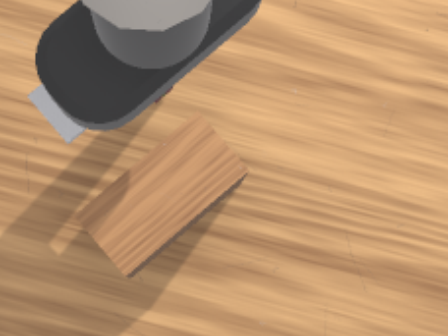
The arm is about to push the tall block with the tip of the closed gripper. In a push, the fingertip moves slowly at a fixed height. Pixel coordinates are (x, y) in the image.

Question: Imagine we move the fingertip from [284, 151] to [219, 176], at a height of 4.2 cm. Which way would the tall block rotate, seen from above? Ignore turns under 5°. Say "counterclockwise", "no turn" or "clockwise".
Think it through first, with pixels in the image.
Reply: In the image, it goes mostly left.
The center of mass is at [162, 199].
The push's line passes through the center of mass.
Pushing left, through the center of mass, slides it with almost no turn.
Answer: no turn
